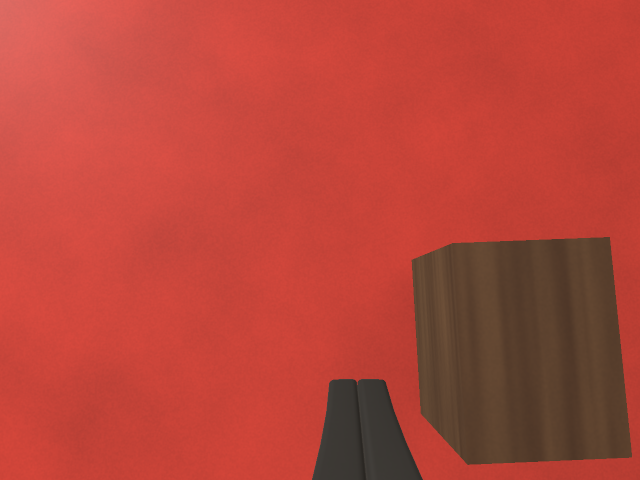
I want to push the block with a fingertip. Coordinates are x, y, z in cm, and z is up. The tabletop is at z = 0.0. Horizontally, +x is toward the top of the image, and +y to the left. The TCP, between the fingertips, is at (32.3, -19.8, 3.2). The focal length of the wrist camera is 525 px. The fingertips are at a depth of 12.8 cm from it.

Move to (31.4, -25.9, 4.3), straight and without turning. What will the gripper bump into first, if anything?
The block
